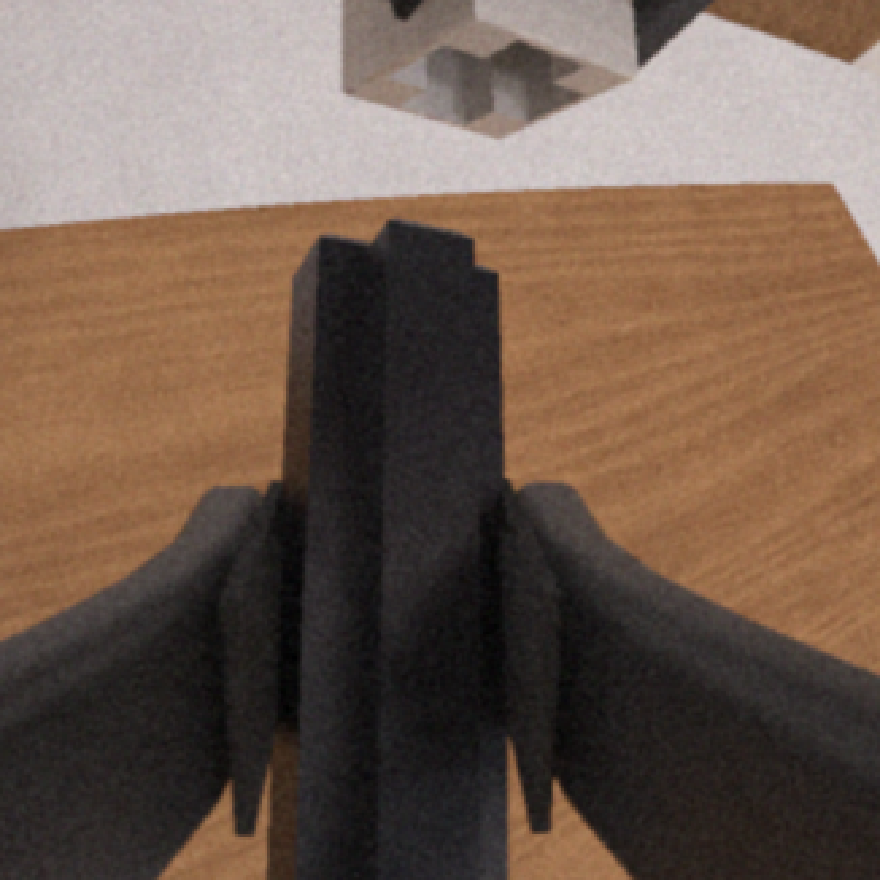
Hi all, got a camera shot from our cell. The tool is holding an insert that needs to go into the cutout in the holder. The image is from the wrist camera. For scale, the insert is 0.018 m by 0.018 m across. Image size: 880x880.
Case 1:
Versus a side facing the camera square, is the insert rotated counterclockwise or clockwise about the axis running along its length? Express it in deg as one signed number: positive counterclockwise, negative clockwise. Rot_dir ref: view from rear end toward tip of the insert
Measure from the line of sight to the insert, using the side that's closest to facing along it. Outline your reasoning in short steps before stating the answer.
Across its tip, its midline runs from [317, 248] to [469, 278]
Square to the camera, that would run from [314, 263] to [476, 265]
So it's rolled about 21° clockwise
Final answer: -21

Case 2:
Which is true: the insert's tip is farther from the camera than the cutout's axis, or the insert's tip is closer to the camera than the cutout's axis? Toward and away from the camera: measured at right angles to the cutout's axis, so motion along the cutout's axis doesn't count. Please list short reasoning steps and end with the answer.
Tip at [395, 263], cutout at [489, 86]
Gap along the axis ≈ 17.9 mm
Pushed straight in, it lands at [393, 94]
Its miss has a component of 6.3 px farther from the camera
Scale that way ≈ 4.19 px/mm
Offset = 6.3 / 4.19 = 1.5 mm
Final answer: Farther

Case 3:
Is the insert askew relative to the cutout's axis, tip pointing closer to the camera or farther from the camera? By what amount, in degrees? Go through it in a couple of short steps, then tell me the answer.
If it were straight, the insert would be seen about 73° from end-on
It's seen about 60° from end-on
Its rear end leans 73 - 60 = 13° closer to the camera, so its tip points farther from the camera
Final answer: 13 degrees farther

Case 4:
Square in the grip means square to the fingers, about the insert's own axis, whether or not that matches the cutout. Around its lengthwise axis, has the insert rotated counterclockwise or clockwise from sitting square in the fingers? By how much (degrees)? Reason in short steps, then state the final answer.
Across its tip, its midline runs from [317, 248] to [469, 278]
Square in the fingers, that would run from [314, 263] to [476, 264]
So it's rolled about 21° clockwise
Final answer: 21 degrees clockwise

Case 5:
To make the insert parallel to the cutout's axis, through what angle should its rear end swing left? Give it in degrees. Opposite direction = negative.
-1

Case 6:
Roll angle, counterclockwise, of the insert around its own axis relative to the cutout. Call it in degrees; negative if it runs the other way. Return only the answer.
15

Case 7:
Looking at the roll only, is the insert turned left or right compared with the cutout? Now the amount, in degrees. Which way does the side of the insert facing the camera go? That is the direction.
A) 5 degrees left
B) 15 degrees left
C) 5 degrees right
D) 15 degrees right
B

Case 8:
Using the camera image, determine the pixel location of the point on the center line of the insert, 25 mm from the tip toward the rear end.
[392, 512]

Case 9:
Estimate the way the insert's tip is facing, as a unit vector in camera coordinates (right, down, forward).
[0.02, -0.94, 0.35]

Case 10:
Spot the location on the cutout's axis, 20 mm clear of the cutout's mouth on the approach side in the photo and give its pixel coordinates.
[496, 278]

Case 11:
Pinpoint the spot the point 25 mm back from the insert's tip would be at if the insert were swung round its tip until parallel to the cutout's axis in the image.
[397, 524]
